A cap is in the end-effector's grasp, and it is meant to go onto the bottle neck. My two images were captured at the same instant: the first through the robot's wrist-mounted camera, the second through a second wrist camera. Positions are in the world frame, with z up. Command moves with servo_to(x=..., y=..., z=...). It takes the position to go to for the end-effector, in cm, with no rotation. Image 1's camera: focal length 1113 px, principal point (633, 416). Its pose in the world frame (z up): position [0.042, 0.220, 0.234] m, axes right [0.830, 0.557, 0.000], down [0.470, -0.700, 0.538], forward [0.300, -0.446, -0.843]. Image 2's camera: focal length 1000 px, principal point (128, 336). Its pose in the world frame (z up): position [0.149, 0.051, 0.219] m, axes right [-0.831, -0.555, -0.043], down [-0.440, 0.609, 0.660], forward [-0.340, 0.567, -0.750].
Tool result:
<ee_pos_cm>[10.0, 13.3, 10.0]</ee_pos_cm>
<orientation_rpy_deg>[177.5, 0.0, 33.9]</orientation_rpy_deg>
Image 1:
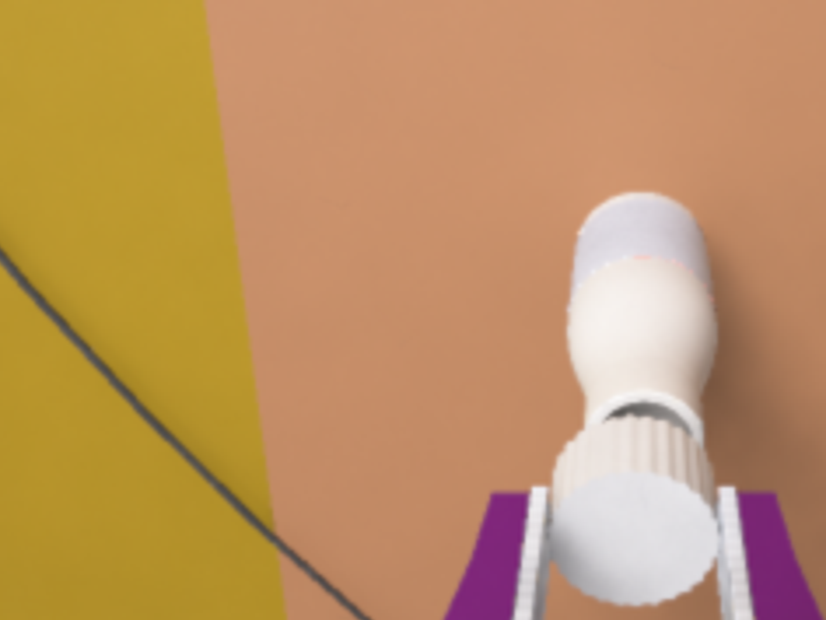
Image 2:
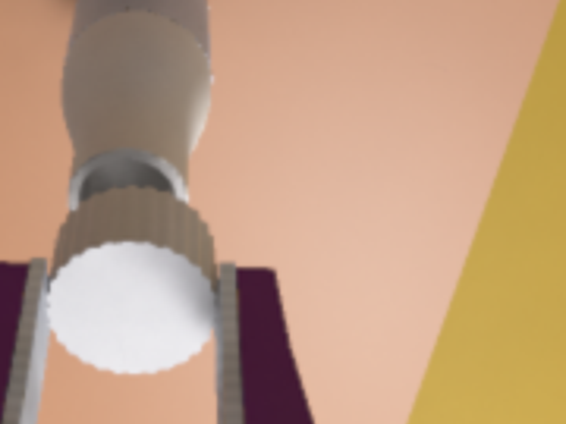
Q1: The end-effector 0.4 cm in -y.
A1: servo_to(x=10.0, y=12.9, z=10.0)
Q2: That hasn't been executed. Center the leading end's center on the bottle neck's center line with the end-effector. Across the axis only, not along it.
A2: servo_to(x=10.2, y=13.3, z=10.0)
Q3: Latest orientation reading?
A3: [177.5, 0.0, 33.9]
